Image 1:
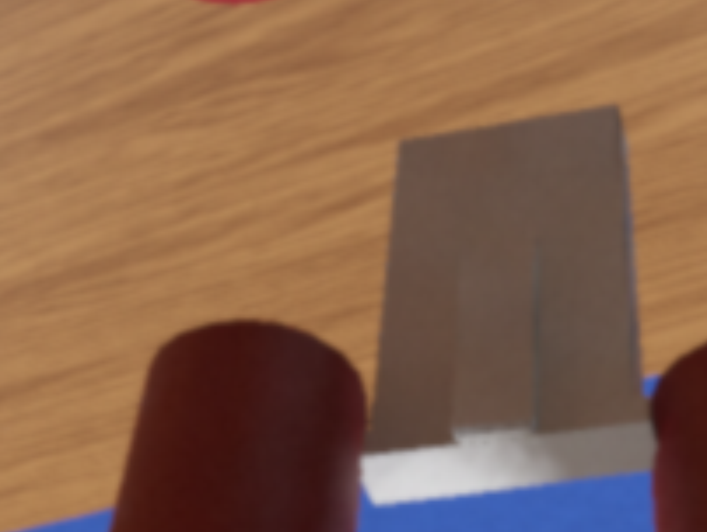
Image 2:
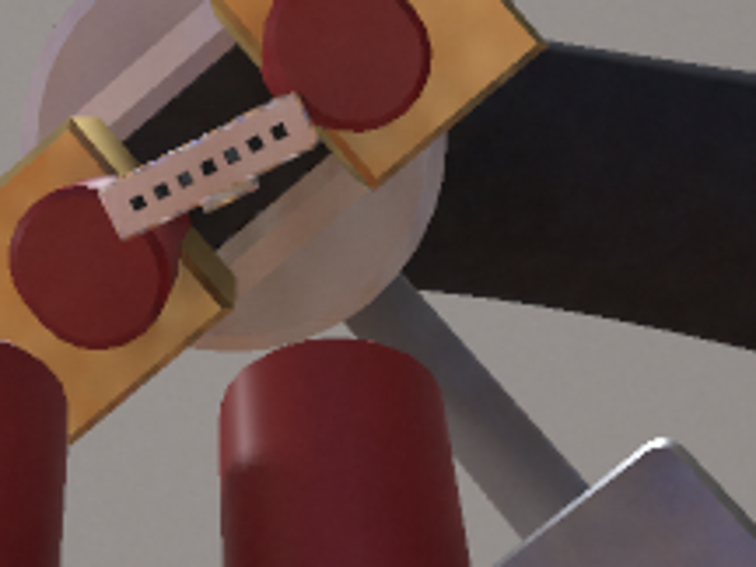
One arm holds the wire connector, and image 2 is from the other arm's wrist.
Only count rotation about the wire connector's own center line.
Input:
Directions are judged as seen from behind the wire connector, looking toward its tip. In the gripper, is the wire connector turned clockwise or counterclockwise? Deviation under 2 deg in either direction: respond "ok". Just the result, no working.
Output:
Counterclockwise
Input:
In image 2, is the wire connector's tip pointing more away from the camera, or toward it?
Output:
Toward
